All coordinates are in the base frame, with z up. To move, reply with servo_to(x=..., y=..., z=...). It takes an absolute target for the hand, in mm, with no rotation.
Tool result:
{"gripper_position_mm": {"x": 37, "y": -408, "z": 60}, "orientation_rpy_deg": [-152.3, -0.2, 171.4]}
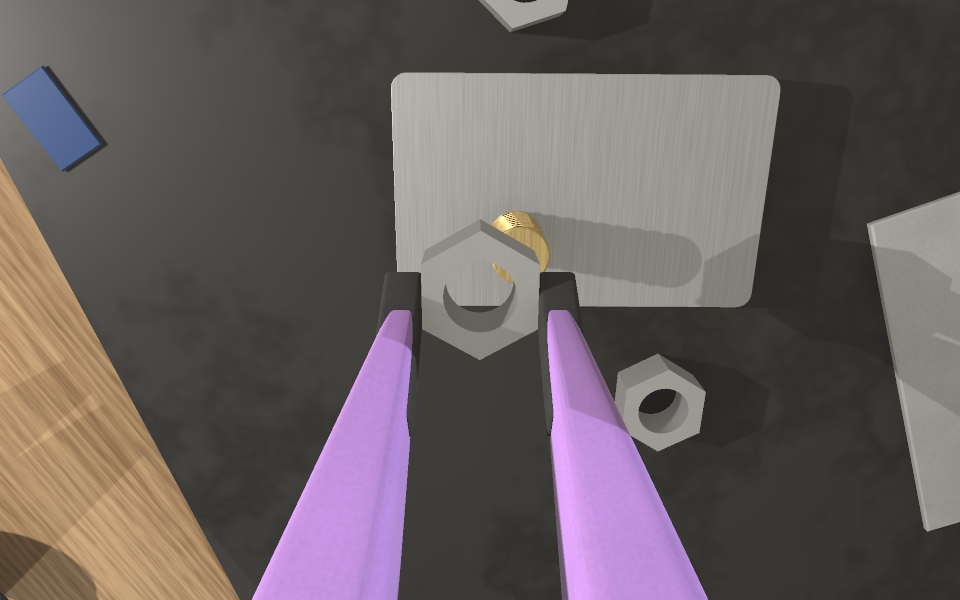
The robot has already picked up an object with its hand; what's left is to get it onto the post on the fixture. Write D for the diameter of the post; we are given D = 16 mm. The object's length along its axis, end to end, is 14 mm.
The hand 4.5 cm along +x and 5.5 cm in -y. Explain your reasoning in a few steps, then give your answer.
Now at {"x": 37, "y": -408, "z": 60}
Move by {"x": 45, "y": -55, "z": 0}
x: 37 + 45 = 82
y: -408 - 55 = -463
z: 60 + 0 = 60
Answer: servo_to(x=82, y=-463, z=60)
